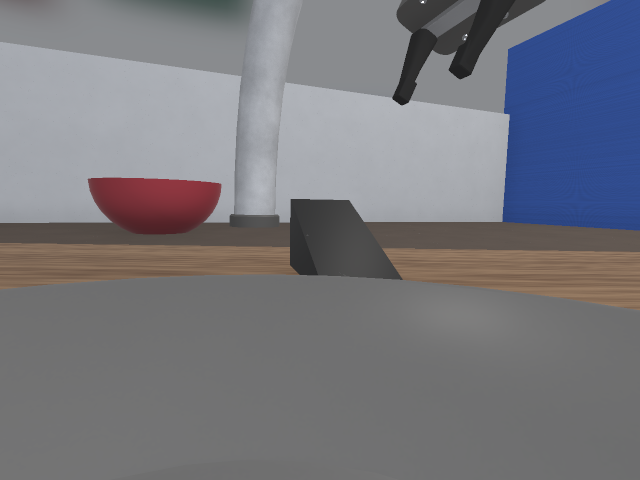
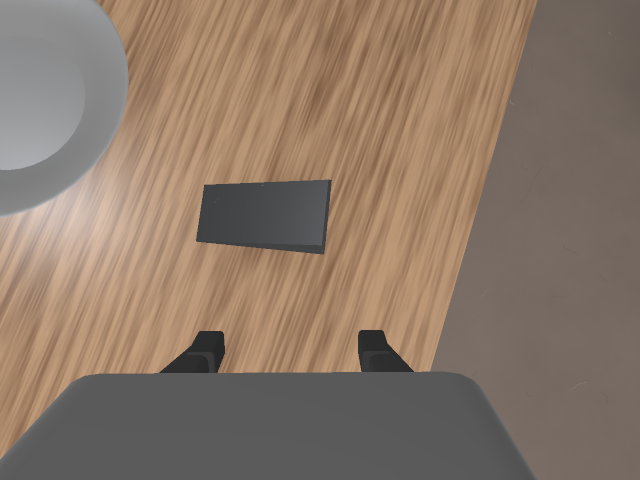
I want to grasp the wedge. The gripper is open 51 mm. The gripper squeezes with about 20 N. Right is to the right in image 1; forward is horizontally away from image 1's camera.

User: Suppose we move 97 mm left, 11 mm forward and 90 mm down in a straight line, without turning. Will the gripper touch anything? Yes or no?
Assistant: Yes
